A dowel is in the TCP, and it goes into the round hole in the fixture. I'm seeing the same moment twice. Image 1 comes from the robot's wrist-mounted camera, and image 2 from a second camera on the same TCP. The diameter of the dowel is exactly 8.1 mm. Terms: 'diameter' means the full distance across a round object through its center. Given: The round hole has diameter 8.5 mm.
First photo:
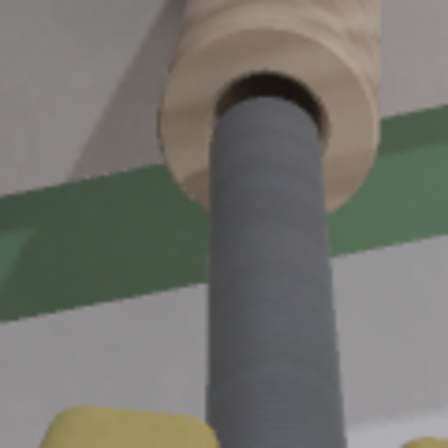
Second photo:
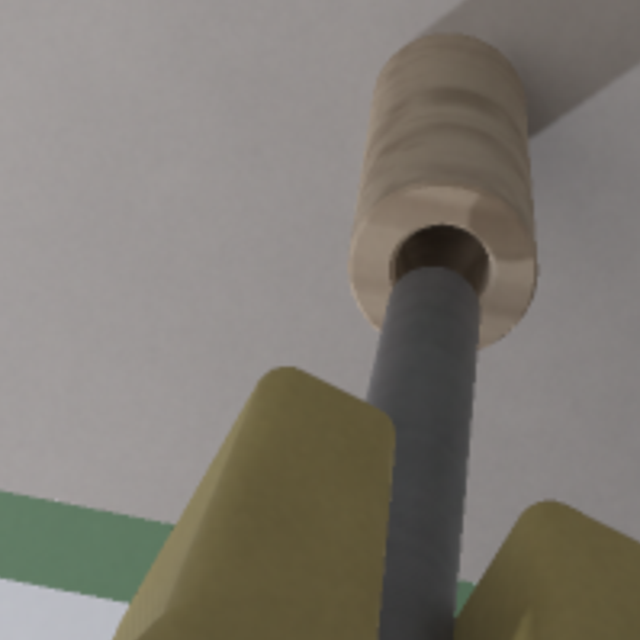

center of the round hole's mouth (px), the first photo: [267, 129]
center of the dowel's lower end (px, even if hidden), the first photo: [264, 140]
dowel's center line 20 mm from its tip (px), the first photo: [271, 310]
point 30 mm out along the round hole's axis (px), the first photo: [234, 348]
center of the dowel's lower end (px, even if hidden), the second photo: [434, 308]
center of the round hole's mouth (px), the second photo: [442, 271]
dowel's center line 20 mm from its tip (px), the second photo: [417, 416]
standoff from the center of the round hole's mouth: 4.5 mm
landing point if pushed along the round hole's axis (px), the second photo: [435, 282]
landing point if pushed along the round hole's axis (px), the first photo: [268, 113]
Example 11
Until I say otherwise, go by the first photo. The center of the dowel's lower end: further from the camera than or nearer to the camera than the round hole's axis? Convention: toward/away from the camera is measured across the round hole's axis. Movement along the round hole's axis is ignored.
nearer
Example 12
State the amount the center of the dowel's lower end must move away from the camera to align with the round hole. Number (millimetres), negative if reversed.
+1.2
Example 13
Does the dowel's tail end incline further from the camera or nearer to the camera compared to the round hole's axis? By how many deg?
5° further
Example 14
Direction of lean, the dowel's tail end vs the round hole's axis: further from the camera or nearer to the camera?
further
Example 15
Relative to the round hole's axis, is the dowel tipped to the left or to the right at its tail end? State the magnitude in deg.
6° right
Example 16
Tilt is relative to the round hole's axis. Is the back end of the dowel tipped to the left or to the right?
right
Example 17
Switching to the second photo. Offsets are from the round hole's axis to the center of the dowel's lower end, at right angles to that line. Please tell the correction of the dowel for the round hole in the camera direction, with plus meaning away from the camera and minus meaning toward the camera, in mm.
-1.1 mm
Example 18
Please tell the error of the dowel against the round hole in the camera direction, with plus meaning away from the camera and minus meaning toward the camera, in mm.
+1.1 mm
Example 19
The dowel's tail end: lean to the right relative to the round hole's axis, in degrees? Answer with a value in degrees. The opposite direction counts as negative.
-2
